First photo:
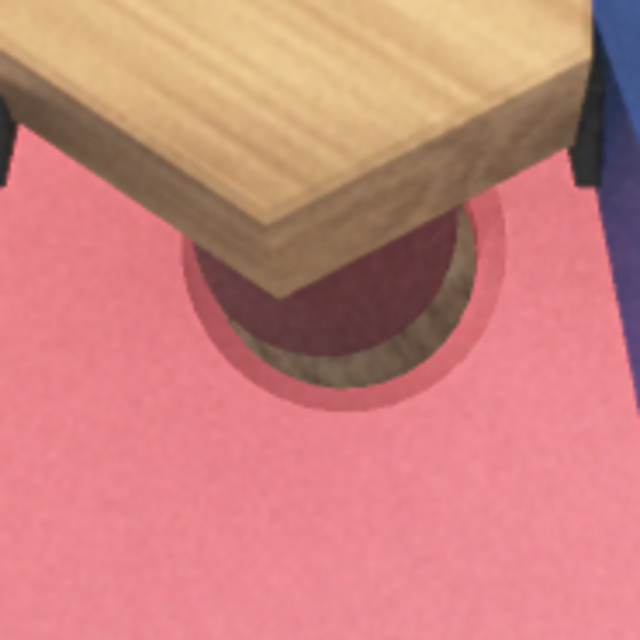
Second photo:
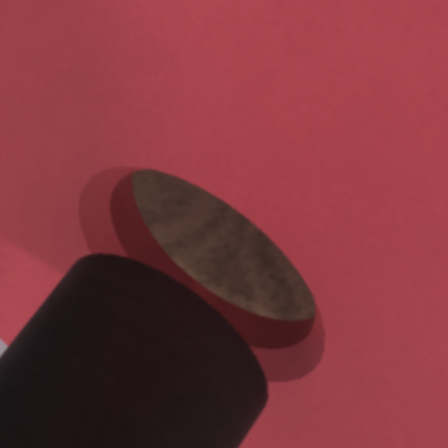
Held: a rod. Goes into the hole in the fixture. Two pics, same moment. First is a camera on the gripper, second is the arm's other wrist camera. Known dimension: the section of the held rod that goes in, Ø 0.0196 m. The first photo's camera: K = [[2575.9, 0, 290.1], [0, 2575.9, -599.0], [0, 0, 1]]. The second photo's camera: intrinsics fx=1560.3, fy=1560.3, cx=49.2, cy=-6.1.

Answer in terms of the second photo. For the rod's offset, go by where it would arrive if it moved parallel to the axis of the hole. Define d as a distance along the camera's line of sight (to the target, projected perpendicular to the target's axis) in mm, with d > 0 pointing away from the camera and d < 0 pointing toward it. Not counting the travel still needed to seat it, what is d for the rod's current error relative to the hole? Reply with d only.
1

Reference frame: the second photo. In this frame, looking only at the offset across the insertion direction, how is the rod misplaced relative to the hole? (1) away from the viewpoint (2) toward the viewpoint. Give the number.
1

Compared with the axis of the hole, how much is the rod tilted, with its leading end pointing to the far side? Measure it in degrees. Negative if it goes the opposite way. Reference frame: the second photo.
-2

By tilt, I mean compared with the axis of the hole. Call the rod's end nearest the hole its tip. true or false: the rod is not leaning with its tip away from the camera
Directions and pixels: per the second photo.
true

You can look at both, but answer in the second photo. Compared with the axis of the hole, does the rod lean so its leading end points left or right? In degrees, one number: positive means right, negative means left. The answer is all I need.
-1

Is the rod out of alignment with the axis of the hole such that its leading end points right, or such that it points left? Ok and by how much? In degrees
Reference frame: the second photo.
1 degree left

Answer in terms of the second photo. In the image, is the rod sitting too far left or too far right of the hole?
Right

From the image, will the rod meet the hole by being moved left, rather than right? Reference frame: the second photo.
Yes
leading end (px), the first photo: (324, 217)
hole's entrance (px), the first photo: (343, 239)
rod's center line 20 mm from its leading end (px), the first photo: (316, 143)
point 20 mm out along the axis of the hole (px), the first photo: (348, 172)
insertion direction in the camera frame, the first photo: [0.00, 0.51, 0.86]
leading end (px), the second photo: (165, 338)
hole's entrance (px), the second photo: (196, 277)
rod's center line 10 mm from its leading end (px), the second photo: (98, 430)
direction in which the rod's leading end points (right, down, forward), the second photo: [0.57, -0.62, 0.54]
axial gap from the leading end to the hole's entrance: 6 mm
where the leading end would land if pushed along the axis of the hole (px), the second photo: (202, 290)
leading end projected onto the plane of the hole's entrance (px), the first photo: (323, 236)
